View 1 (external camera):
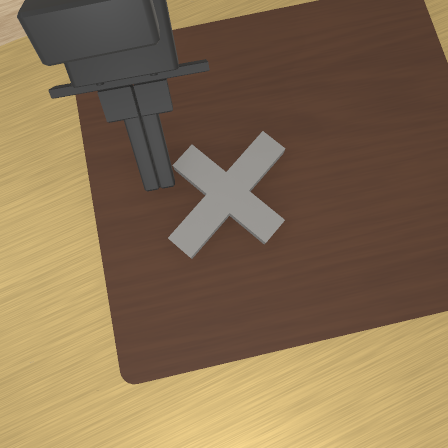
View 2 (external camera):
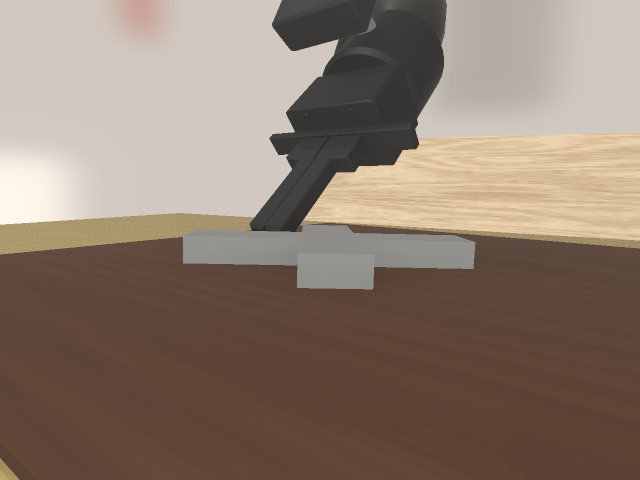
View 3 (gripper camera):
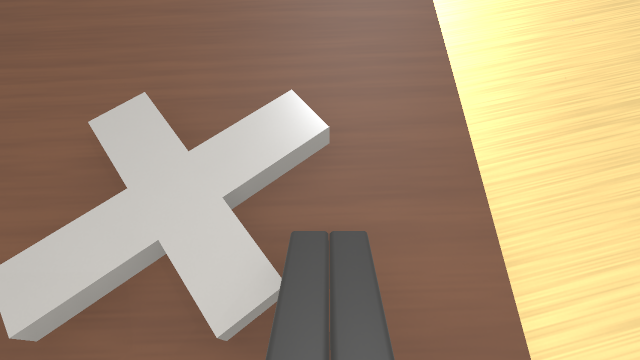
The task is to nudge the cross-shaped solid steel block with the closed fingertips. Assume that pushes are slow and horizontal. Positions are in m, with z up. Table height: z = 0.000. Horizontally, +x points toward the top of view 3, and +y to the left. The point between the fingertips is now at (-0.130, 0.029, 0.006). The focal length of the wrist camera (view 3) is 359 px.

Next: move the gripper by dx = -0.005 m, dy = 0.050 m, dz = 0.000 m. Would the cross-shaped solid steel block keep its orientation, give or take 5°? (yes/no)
no

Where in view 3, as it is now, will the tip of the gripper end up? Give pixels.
(172, 257)

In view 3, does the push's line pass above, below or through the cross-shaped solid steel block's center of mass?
Below it
